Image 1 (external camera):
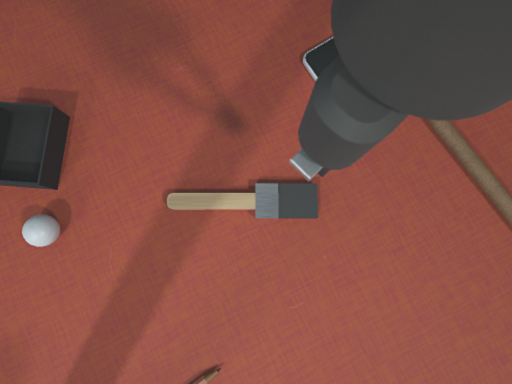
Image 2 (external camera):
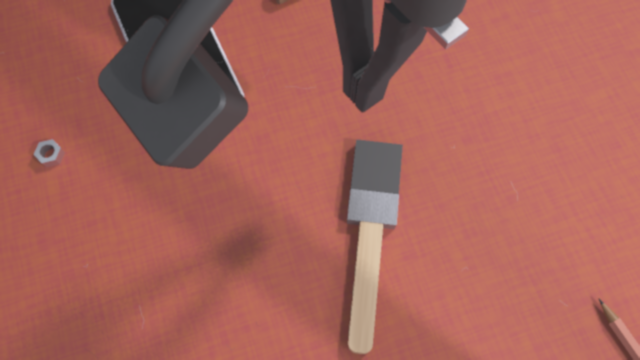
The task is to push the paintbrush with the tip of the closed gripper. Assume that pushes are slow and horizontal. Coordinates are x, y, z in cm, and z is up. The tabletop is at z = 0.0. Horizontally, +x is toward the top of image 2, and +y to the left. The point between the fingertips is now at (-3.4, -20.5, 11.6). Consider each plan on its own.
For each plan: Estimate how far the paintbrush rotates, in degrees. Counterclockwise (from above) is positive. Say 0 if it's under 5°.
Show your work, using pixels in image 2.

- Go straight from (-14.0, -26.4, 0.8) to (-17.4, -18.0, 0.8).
Center of mass: (371, 225)
Path: (431, 281) to (323, 326)
Looking along the push, its line passes 6.0 cm left of the center of mass.
Pushing on the left turns it clockwise.
Answer: -24

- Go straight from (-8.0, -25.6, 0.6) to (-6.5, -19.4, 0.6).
Center of mass: (371, 225)
Path: (416, 209) to (340, 191)
Looking along the push, its line passes 2.2 cm right of the center of mass.
Pushing on the right turns it counterclockwise.
Answer: 35

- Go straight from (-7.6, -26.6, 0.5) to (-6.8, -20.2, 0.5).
Center of mass: (371, 225)
Path: (427, 205) to (349, 195)
Looking along the push, its line passes 2.3 cm right of the center of mass.
Pushing on the right turns it counterclockwise.
Answer: 31
